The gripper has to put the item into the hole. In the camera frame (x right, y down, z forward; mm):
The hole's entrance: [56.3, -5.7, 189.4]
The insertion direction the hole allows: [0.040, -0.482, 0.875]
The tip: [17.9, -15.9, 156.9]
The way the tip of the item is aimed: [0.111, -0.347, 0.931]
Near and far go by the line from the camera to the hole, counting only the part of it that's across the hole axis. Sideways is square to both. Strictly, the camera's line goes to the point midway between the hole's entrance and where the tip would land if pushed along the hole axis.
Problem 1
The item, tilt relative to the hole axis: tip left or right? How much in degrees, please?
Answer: right, 0.6°
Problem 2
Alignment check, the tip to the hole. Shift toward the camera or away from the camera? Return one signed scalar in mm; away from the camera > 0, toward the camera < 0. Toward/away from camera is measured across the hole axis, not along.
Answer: 37.1
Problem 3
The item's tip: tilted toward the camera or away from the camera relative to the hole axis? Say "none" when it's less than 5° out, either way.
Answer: away
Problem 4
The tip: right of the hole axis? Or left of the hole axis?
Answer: left
